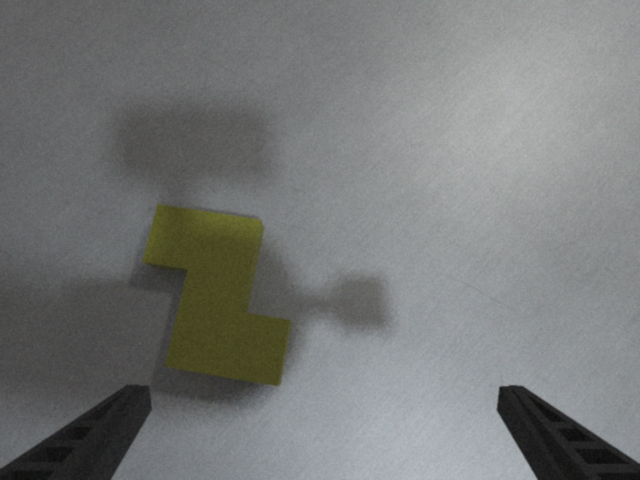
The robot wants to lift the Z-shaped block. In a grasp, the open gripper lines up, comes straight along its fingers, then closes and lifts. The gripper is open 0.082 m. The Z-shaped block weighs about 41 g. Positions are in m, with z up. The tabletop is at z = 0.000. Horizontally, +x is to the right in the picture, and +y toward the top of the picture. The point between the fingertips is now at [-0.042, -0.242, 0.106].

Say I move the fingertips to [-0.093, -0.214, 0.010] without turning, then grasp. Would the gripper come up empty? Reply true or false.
false
